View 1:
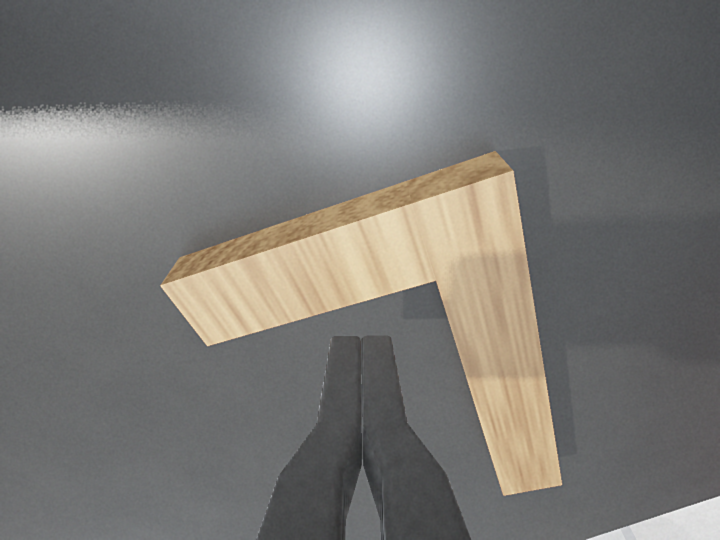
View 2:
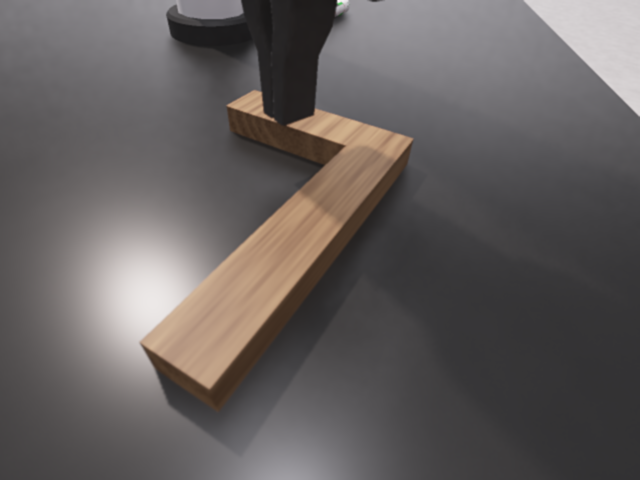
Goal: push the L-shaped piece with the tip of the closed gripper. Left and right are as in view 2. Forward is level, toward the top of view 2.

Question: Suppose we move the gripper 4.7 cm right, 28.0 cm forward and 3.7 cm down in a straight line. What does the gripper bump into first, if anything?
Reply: The table
